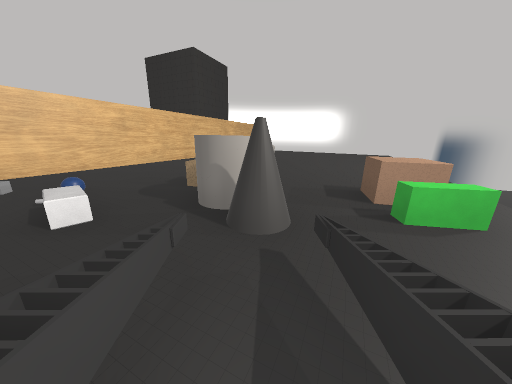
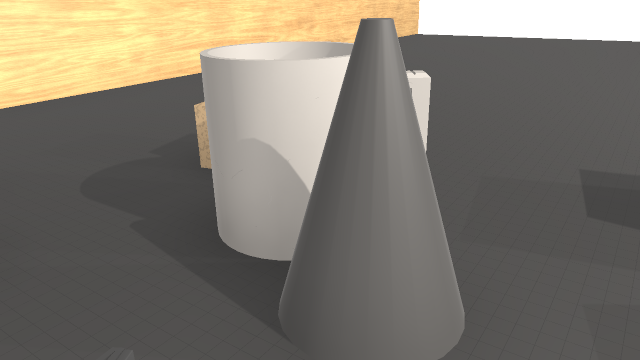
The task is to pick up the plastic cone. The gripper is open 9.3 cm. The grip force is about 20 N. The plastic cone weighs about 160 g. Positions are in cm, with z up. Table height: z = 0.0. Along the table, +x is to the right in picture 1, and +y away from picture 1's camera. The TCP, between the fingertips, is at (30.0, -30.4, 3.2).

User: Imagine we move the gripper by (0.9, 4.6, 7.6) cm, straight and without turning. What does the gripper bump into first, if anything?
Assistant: Nothing

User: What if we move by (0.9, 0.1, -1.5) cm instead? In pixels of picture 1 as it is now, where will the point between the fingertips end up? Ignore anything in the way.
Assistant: (262, 239)

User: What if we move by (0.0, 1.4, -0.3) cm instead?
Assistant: (251, 217)
